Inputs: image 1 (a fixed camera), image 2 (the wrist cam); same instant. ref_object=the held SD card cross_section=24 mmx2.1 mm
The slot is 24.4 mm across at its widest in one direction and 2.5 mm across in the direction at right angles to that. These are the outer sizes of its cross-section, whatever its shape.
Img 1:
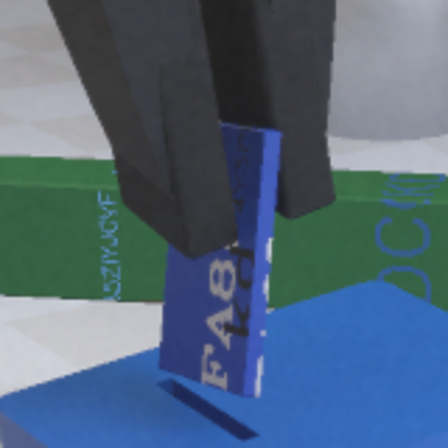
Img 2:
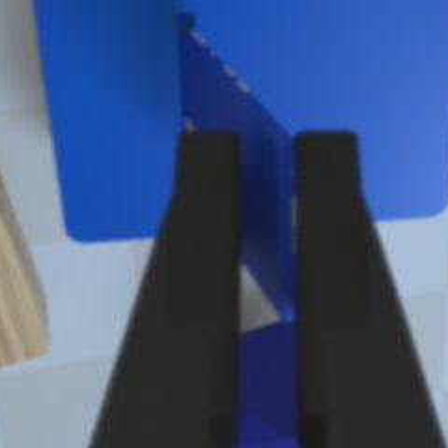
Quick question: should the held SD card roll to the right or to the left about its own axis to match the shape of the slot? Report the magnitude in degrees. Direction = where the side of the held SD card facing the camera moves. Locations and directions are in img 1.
1° right

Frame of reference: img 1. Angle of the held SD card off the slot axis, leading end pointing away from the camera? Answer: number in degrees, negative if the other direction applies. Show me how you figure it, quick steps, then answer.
If it were straight, the held SD card would be seen about 68° from end-on
It's seen about 83° from end-on
Its back end leans 83 - 68 = 15° further from the camera, so its leading end points nearer to the camera
Answer: -15

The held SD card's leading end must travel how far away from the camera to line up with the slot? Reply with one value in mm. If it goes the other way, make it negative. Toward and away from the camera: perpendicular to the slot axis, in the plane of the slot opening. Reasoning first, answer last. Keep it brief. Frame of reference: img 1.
Img 1: leading end at (207, 383), slot at (205, 408)
Img 2: leading end at (191, 111), slot at (189, 86)
Let g be the gap along the axis, d the offset away from img 1's camera, and s the offset to the right in img 1
s ≈ 0.7 mm
In img 1 it looks 3.1 mm out along the axis: 0.92 g + 0.39 d = 3.1
In img 2 it looks 3.3 mm out along the axis: 0.58 g - 0.74 d + 0.33 s = 3.3
Solving: g = 3.8 mm, d = -1.1 mm
Answer: 1.1
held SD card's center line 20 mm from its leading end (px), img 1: (220, 221)
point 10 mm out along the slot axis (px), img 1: (194, 334)
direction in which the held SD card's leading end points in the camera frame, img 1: [-0.10, 0.99, 0.11]
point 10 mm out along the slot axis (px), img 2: (192, 131)
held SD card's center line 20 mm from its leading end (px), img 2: (248, 182)
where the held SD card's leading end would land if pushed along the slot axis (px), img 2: (190, 94)
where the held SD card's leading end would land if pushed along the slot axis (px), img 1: (211, 411)

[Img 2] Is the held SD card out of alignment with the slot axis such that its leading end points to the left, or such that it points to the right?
left

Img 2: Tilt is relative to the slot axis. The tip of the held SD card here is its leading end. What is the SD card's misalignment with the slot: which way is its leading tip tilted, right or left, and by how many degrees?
Left, 18 degrees
